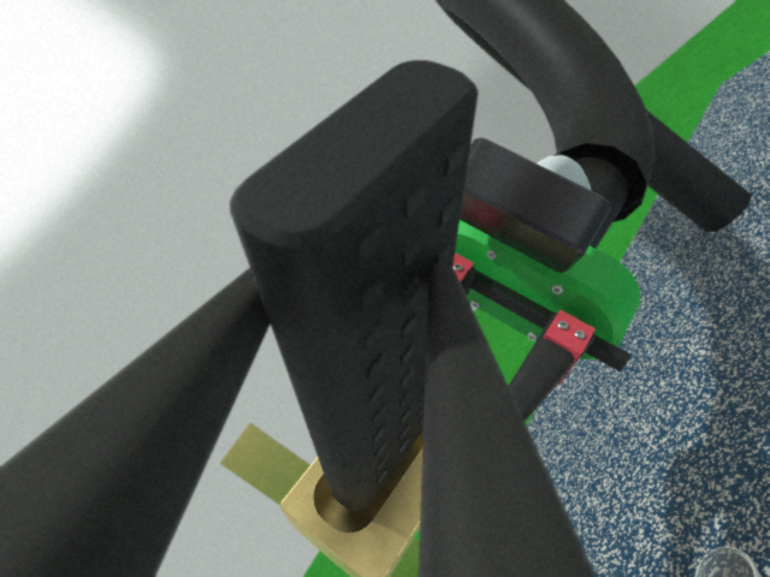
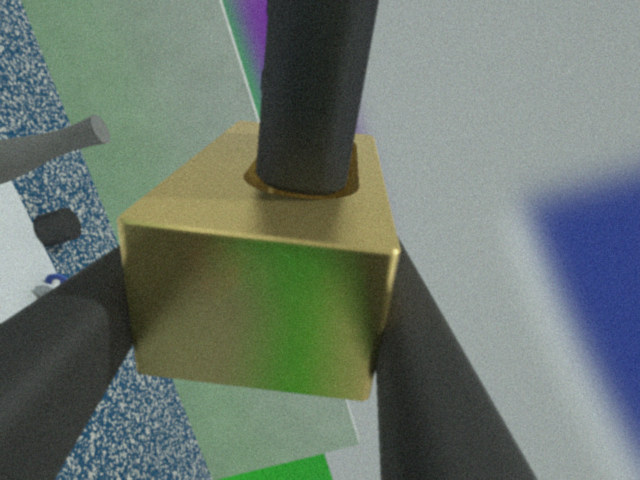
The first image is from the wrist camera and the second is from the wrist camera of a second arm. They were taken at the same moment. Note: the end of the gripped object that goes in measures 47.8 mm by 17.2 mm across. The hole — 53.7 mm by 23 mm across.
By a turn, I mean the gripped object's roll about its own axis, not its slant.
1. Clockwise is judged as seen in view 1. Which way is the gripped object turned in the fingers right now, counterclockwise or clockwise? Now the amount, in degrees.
Clockwise, 30°
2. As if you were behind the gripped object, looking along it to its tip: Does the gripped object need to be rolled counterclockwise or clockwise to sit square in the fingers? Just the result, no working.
Counterclockwise
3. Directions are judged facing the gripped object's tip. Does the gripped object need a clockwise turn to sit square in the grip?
Yes
